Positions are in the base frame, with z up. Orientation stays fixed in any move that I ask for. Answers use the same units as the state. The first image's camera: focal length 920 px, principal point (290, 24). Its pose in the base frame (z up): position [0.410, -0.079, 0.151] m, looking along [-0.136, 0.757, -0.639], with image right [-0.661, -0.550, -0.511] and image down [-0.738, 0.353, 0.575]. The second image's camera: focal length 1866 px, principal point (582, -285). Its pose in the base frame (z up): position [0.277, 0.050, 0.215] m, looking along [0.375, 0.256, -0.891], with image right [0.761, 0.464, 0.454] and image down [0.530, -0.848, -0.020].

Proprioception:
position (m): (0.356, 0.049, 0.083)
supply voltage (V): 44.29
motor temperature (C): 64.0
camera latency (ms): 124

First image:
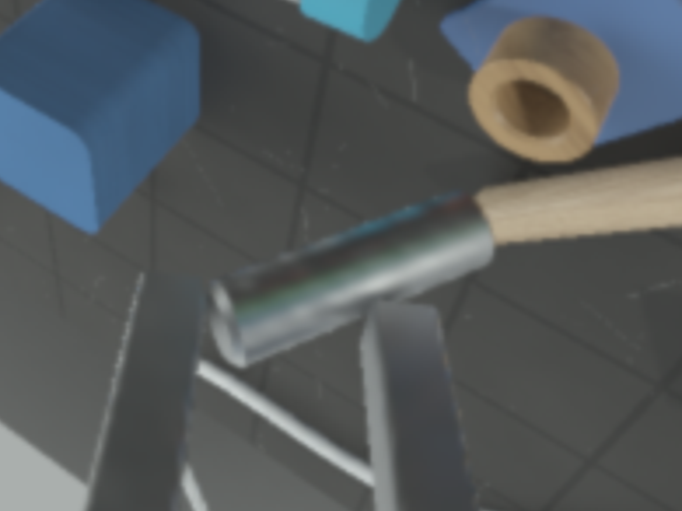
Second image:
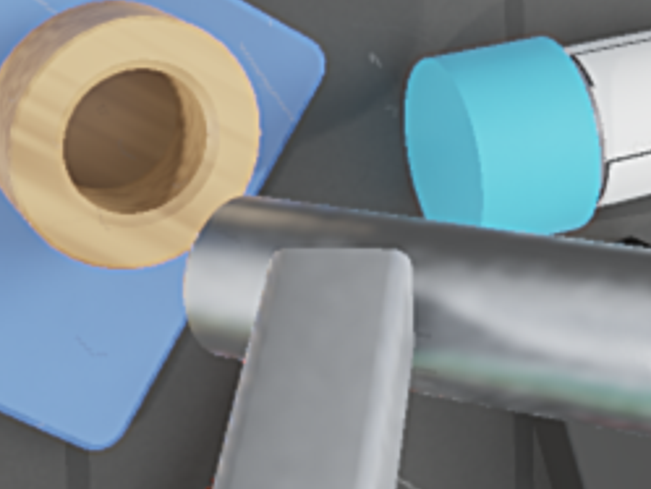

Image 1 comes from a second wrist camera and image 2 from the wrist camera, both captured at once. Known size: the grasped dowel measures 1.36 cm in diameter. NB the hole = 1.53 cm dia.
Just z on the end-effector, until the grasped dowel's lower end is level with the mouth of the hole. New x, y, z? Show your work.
Now at (0.356, 0.049, 0.083)
Move by (0.000, 0.000, -0.035)
x: 0.356 + 0.000 = 0.356
y: 0.049 + 0.000 = 0.049
z: 0.083 - 0.035 = 0.048
=> (0.356, 0.049, 0.048)
